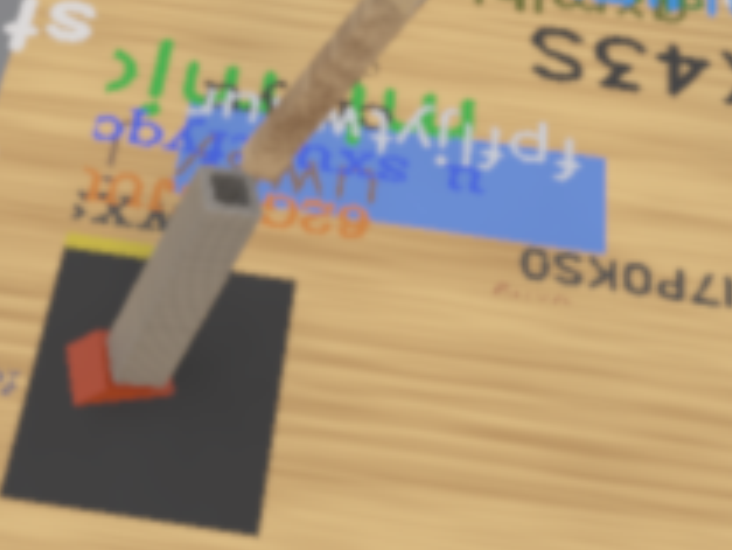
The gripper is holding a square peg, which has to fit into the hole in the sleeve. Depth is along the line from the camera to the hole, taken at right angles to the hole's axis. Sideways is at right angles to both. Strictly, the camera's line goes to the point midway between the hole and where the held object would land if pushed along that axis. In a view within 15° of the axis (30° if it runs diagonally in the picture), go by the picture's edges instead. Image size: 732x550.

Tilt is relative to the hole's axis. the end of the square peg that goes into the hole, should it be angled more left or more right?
right
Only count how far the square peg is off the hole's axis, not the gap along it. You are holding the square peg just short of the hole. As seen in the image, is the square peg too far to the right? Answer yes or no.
Yes
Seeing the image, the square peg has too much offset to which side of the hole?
The right
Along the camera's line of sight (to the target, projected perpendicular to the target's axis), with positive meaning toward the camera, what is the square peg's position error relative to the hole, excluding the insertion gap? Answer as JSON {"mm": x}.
{"mm": -4.3}
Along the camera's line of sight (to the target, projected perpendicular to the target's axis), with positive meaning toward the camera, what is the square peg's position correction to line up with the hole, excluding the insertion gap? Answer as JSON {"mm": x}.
{"mm": 4.3}
